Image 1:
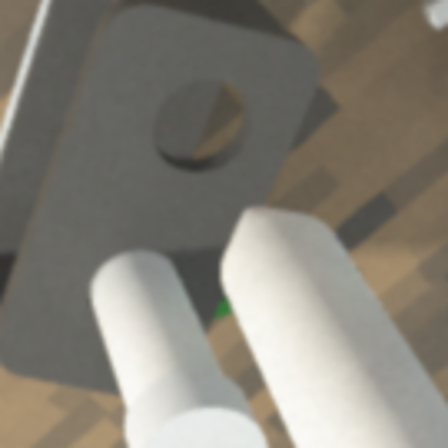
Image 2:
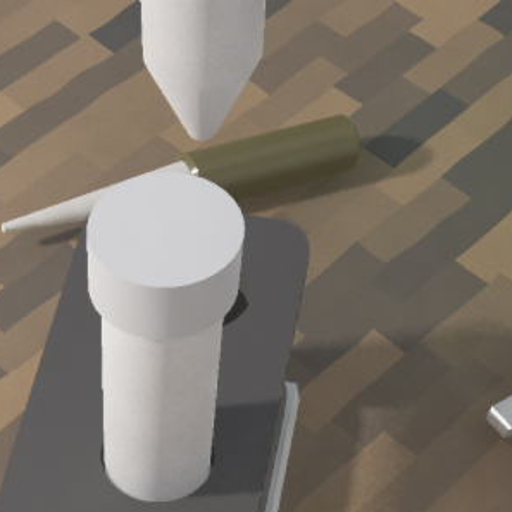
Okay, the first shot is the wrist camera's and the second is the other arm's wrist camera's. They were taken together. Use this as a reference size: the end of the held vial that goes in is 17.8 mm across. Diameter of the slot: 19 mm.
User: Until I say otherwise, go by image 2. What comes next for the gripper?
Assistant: Tilt the held vial's rear end 2° to the right, pivoting on its tip. Move the held vial 1.0 mm to the right. Then guide it straight in.
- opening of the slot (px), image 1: [202, 126]
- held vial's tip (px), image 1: [255, 219]
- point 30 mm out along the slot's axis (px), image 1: [246, 196]
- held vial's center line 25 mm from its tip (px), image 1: [297, 295]
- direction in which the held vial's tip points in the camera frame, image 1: [0.00, -0.49, 0.87]
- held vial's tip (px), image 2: [202, 130]
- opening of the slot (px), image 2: [198, 290]
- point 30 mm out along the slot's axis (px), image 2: [206, 169]
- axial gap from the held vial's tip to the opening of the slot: 38.5 mm
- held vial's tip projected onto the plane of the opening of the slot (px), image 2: [192, 289]
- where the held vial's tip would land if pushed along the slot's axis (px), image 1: [197, 126]
